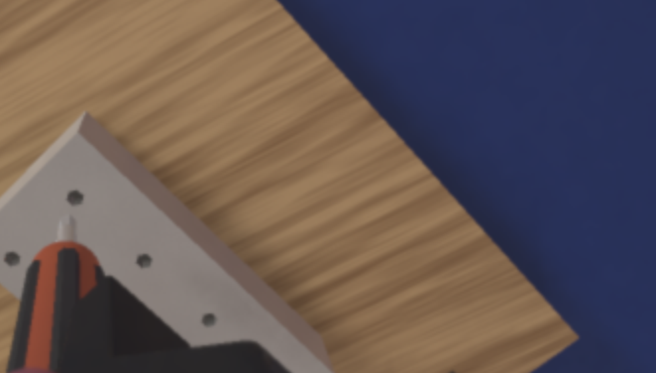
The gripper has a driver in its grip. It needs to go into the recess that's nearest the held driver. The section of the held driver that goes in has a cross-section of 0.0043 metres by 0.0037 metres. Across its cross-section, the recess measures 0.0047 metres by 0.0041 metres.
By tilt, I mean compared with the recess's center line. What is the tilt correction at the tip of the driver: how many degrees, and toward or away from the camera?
10° toward the camera
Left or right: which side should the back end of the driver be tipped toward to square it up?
Left
